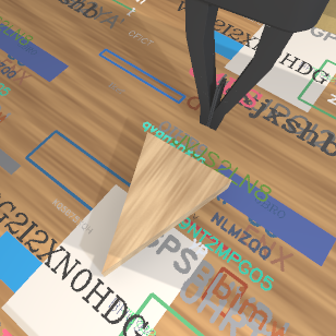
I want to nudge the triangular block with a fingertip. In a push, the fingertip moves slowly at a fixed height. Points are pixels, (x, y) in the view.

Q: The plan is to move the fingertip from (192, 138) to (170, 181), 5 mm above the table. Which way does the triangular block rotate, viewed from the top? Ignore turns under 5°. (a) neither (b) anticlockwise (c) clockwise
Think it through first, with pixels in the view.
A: In the view, it goes mostly down.
The center of mass is at (162, 194).
The push's line passes through the center of mass.
Pushing down, through the center of mass, slides it with almost no turn.
Answer: a
